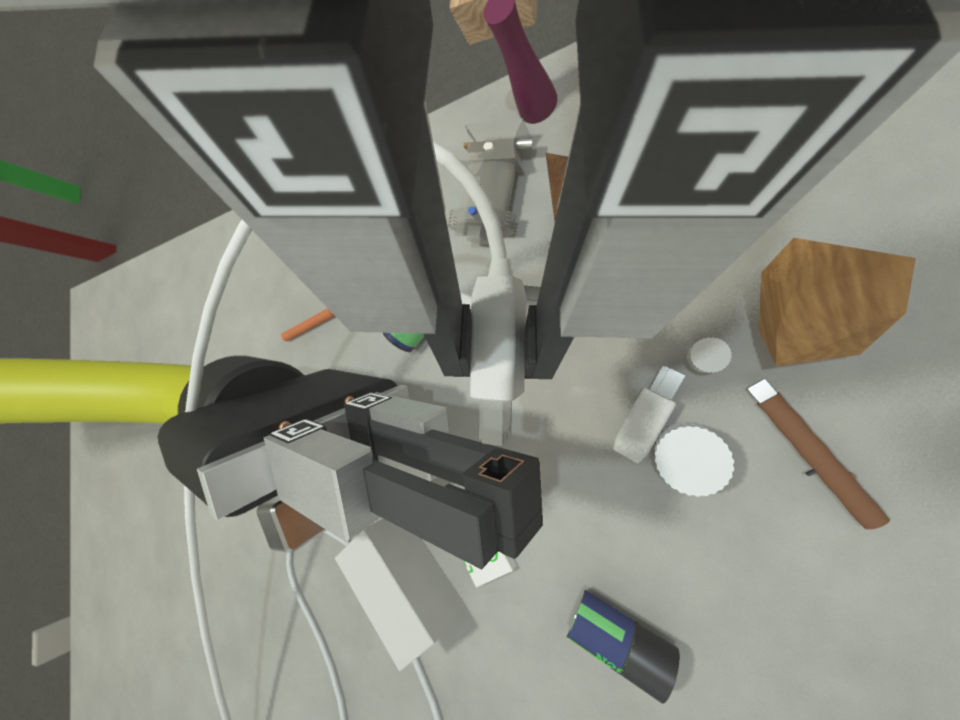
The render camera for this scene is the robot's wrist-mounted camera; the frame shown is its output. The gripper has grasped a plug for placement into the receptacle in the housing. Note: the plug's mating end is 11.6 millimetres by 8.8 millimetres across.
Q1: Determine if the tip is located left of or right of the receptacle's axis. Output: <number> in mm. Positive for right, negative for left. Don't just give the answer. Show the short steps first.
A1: Tip at (497, 439), receptacle at (501, 467)
Gap along the axis ≈ 5.2 mm
Pushed straight in, it lands at (498, 454)
Its miss has a component of 2.1 px left
Scale that way ≈ 3.08 px/mm
Offset = 2.1 / 3.08 = 0.7 mm
Final answer: -0.7
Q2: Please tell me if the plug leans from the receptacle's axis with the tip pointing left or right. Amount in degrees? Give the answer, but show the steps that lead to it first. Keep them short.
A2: Tip at (497, 439)
50 mm back along its center line: (500, 287)
If it were straight, that would be at (484, 288)
The difference has a component of 16.3 px right
At about 3.23 px/mm, that's 16.3 / 3.23 = 5.0 mm
Its tail end leans asin(5.0 / 50) = 6° that way, so its tip points left
Final answer: 6° left
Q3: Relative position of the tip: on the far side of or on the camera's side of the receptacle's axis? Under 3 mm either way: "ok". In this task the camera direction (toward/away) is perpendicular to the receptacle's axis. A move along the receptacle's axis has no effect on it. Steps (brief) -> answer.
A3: Tip at (497, 439), receptacle at (501, 467)
Gap along the axis ≈ 5.2 mm
Pushed straight in, it lands at (498, 454)
Its miss has a component of 13.7 px away from the camera
Scale that way ≈ 1.6 px/mm
Offset = 13.7 / 1.6 = 8.6 mm
Final answer: Far side
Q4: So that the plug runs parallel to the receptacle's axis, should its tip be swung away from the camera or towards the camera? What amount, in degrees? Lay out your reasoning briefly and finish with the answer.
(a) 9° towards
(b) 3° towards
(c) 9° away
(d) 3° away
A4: If it were straight, the plug would be seen about 63° from end-on
It's seen about 72° from end-on
Its tail end leans 72 - 63 = 9° away from the camera, so its tip points towards the camera
Final answer: c
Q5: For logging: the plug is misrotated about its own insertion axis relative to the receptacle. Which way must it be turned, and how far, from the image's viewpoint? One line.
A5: clockwise 17 degrees
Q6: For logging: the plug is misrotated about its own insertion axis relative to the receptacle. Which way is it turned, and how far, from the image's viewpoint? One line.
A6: counterclockwise 17 degrees
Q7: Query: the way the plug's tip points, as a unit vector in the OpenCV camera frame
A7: [-0.01, 1.00, 0.09]
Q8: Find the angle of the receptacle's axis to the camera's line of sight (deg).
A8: 59
